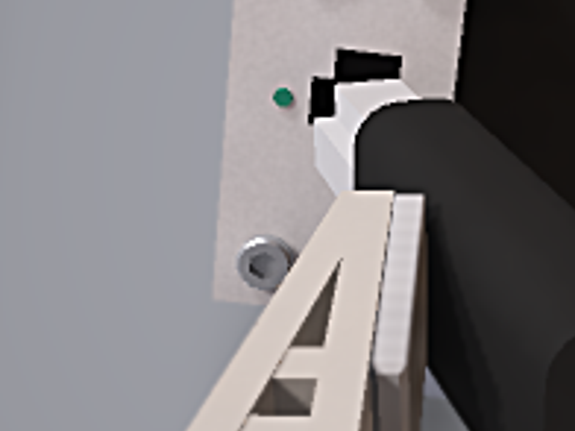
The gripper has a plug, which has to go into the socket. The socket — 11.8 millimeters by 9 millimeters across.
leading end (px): (367, 135)
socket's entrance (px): (363, 106)
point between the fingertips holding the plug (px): (536, 272)
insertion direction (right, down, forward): [-0.02, -0.32, 0.95]
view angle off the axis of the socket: 17°
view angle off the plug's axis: 26°
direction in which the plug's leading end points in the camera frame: [-0.36, -0.35, 0.86]
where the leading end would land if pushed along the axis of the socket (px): (371, 118)
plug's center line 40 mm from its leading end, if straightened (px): (326, 300)
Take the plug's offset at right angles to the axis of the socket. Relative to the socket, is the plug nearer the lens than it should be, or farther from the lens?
Farther
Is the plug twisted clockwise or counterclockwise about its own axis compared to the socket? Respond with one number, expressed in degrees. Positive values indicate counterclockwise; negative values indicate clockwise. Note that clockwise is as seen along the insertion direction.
+7
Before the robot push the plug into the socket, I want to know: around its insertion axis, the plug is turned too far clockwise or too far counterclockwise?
Too far counterclockwise
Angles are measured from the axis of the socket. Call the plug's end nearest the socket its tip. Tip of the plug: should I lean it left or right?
Right.
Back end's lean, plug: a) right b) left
a
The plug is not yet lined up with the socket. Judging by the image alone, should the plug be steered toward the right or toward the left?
Toward the left
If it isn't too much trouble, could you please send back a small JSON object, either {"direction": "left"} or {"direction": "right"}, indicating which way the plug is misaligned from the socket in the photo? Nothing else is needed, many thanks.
{"direction": "right"}
